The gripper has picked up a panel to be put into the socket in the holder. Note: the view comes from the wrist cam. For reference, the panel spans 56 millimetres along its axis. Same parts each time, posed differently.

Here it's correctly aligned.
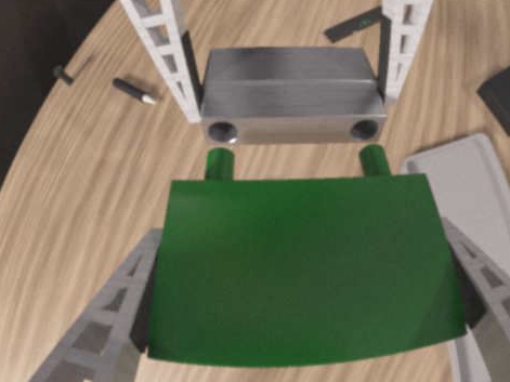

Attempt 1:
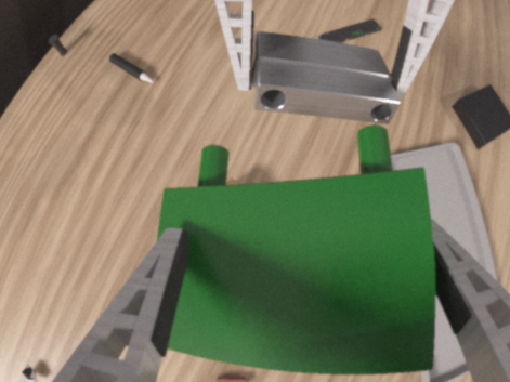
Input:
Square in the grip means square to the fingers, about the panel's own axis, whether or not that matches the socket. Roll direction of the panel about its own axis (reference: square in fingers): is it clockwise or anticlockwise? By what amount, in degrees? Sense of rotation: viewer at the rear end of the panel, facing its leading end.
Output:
19.1 deg anticlockwise
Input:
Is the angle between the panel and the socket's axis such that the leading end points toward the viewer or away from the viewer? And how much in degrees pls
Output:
13.6 deg toward
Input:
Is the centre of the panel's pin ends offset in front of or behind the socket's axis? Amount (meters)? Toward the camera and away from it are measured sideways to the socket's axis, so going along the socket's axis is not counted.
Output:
0.020 m in front
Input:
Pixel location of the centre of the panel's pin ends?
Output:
(288, 141)
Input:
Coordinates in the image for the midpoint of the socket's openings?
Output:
(330, 106)
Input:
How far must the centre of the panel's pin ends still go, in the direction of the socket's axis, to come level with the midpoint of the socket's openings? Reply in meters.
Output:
0.030 m

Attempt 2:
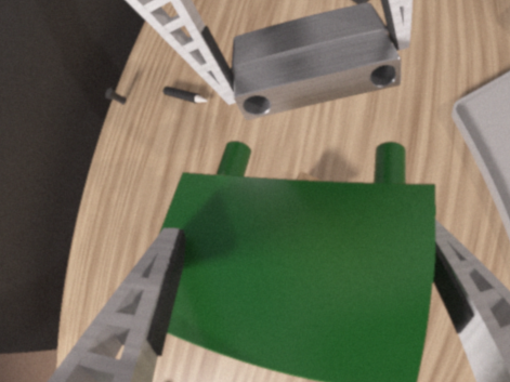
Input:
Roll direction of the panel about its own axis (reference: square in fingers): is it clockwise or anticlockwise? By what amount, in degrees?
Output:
19.4 deg anticlockwise
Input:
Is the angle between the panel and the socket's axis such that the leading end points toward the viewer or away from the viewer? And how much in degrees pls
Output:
1.8 deg toward
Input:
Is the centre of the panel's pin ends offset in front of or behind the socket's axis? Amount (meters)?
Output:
0.003 m in front
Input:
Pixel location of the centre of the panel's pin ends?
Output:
(309, 148)
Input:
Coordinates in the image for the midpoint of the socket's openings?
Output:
(320, 90)
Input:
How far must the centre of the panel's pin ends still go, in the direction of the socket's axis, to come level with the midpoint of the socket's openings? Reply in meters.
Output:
0.024 m

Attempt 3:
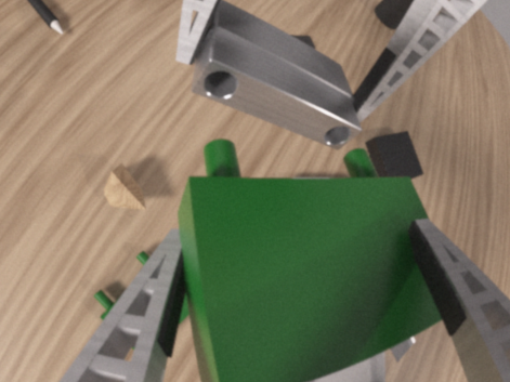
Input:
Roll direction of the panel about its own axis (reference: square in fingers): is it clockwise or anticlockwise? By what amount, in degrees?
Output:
22.4 deg clockwise
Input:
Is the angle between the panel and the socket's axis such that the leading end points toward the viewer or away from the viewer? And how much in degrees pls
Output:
3.9 deg toward
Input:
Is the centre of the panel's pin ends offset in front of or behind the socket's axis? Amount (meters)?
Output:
0.003 m behind
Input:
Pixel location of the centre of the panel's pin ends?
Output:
(295, 151)
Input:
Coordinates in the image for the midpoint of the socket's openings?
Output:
(286, 112)
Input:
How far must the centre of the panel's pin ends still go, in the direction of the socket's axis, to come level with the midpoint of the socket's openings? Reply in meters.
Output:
0.013 m

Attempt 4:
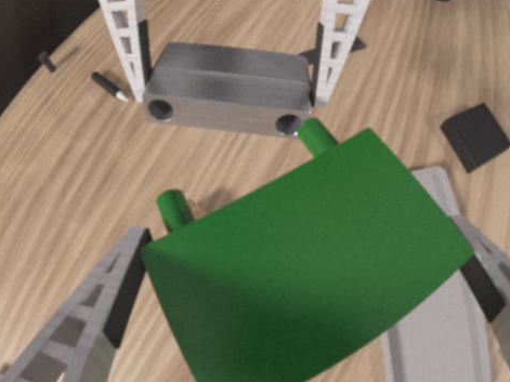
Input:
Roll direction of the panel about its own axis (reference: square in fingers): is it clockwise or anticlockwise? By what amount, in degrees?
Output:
4.7 deg anticlockwise
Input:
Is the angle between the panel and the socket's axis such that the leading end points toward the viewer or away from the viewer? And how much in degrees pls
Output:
1.1 deg toward
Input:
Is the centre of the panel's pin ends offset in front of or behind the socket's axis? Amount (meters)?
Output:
0.004 m in front
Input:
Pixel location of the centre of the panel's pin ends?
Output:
(240, 160)
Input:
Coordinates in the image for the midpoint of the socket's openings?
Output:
(224, 117)
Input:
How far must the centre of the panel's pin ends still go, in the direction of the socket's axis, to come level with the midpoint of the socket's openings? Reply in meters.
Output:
0.021 m

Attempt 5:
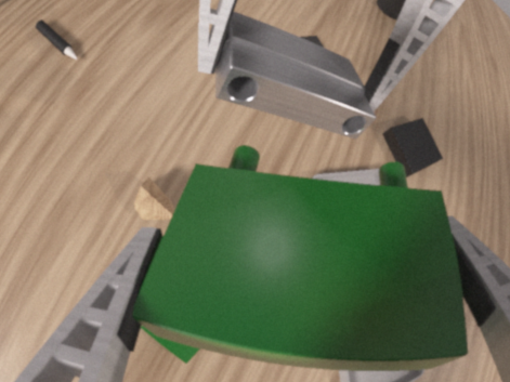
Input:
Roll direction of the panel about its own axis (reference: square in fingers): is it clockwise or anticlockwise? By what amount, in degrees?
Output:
0.3 deg clockwise
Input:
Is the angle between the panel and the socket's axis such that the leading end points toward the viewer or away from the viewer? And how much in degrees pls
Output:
12.3 deg away
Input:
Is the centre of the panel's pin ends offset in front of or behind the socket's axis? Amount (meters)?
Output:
0.004 m behind
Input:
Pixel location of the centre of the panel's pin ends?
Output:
(320, 162)
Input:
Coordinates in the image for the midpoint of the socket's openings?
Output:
(304, 108)
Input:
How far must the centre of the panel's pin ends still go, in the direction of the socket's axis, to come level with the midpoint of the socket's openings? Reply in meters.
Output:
0.019 m

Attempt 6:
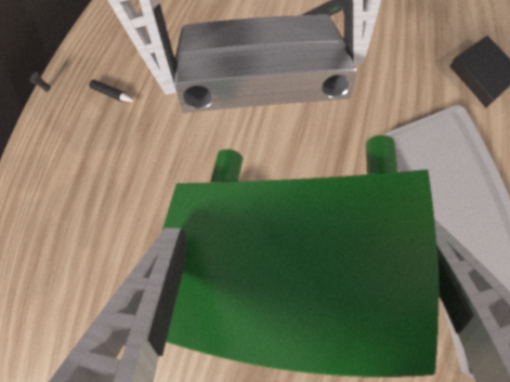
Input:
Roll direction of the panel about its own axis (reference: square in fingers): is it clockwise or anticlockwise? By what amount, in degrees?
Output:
19.4 deg anticlockwise
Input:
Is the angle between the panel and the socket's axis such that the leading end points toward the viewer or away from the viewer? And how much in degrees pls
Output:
2.4 deg toward
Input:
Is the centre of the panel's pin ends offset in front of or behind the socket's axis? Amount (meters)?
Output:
0.006 m behind
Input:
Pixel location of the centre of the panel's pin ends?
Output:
(300, 149)
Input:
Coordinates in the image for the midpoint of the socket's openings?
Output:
(268, 91)
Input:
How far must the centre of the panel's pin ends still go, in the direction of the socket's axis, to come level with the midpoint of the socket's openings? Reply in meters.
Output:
0.021 m
